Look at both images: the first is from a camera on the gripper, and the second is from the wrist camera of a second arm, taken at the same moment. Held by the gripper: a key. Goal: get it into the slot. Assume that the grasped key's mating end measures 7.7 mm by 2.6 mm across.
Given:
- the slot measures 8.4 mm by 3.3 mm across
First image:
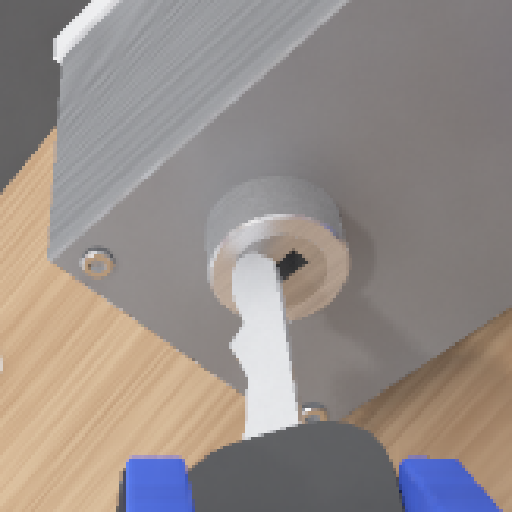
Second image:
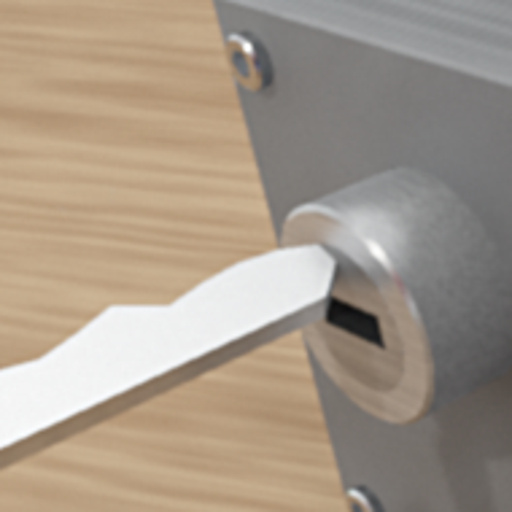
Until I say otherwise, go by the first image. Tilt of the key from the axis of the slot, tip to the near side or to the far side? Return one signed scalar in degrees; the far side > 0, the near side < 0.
-1
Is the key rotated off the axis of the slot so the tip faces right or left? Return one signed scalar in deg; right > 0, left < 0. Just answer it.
0
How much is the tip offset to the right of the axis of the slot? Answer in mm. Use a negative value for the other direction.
-4
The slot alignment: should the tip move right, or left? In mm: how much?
Right, 4 mm
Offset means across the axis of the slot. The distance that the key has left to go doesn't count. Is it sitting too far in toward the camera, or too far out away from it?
Too far in toward the camera
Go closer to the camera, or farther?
Farther.
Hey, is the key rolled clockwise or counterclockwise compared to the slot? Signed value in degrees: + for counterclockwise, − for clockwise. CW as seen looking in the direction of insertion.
-24
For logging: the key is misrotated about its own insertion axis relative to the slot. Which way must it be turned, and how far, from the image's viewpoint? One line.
counterclockwise 24 degrees
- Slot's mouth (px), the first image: (279, 272)
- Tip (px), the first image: (248, 261)
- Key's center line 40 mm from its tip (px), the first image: (277, 481)
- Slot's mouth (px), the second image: (351, 319)
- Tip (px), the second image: (326, 264)
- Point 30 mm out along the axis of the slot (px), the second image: (11, 480)
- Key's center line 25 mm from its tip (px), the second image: (41, 392)
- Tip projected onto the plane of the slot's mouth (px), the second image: (328, 263)
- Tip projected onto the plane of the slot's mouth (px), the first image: (248, 260)
